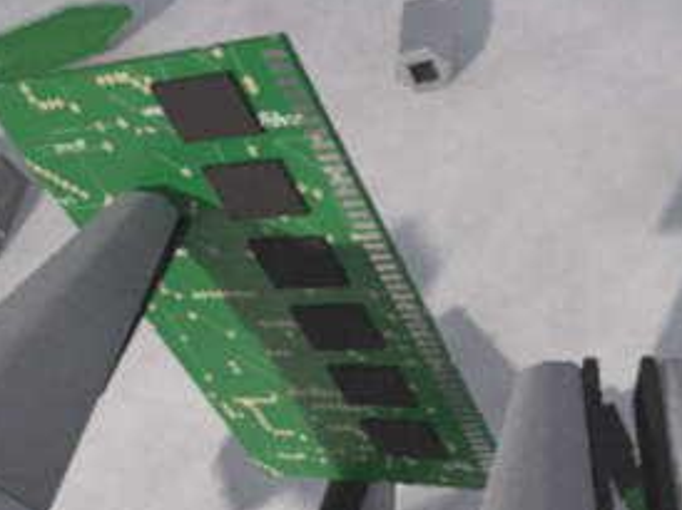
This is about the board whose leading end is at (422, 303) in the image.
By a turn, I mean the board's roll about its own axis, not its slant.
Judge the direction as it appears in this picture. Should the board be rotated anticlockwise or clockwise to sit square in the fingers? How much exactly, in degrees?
anticlockwise, 11°
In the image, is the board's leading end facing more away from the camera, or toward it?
toward
